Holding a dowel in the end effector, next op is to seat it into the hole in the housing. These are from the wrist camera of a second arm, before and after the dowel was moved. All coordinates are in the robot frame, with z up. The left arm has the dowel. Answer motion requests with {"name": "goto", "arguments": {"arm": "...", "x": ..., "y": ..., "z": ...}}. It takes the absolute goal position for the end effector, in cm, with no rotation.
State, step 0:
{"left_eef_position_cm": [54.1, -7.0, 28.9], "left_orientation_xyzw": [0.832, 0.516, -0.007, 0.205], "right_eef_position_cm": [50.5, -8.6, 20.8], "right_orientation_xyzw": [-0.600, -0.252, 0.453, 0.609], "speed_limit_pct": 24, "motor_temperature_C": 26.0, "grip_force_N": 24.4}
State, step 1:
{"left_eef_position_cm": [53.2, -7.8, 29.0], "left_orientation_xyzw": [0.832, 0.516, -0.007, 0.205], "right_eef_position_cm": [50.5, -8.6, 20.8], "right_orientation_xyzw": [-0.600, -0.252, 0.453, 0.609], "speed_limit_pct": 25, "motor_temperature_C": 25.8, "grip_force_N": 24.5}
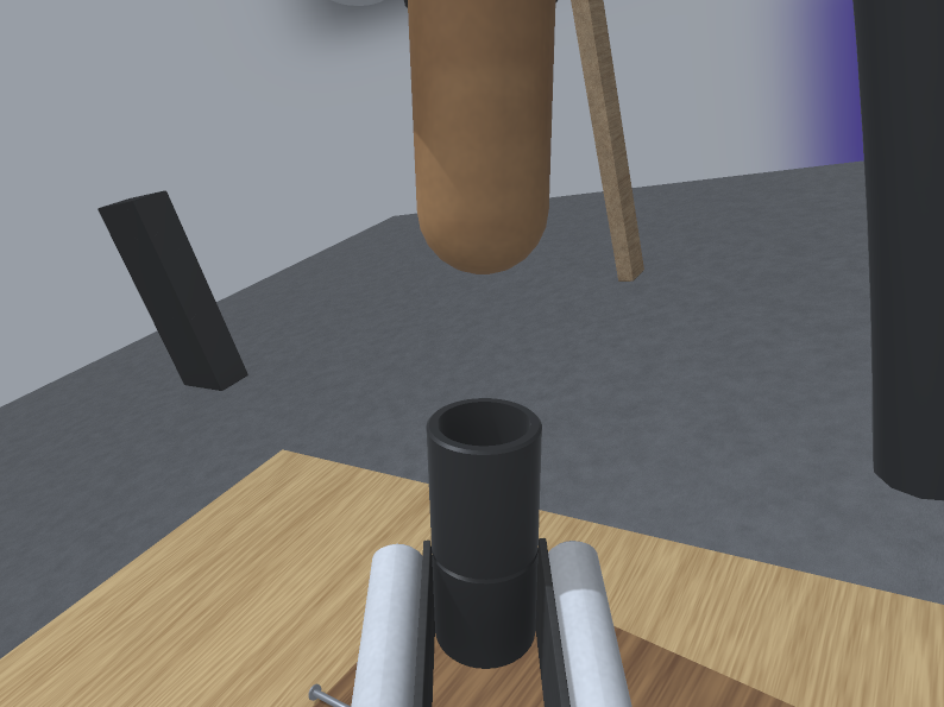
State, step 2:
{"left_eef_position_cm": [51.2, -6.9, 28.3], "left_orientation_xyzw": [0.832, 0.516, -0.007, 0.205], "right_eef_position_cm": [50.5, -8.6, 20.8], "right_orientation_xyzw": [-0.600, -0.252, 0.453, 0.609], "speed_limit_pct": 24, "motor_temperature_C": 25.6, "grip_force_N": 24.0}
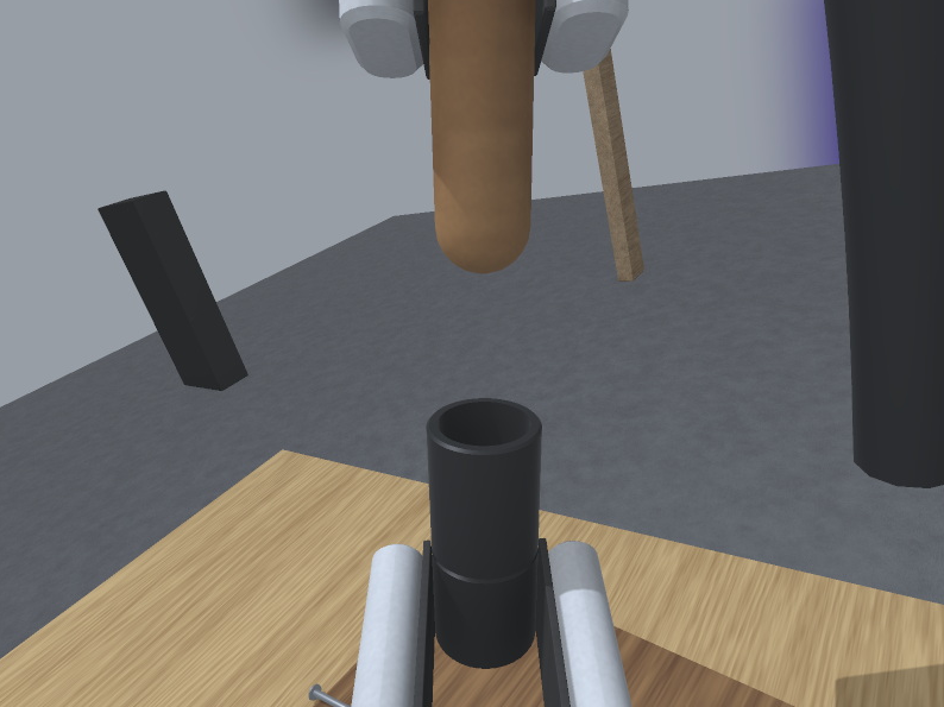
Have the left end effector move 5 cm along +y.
{"name": "goto", "arguments": {"arm": "left", "x": 51.2, "y": -1.9, "z": 28.3}}
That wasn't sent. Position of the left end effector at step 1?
[53.2, -7.8, 29.0]
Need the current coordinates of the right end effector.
[50.5, -8.6, 20.8]
